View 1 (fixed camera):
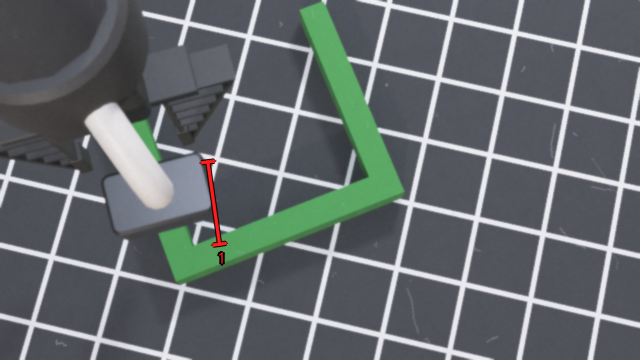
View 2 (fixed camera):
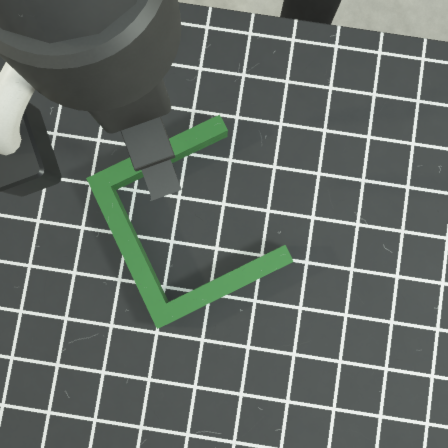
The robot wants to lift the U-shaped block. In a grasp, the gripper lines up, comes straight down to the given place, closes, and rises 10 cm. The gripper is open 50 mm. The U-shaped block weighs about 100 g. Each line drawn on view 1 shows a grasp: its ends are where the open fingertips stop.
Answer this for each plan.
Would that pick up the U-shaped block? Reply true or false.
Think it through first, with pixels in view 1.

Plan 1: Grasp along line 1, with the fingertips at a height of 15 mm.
Open fingertips: (207, 161) and (219, 244)
Way in: a finger hits the U-shaped block at (229, 251).
Answer: false
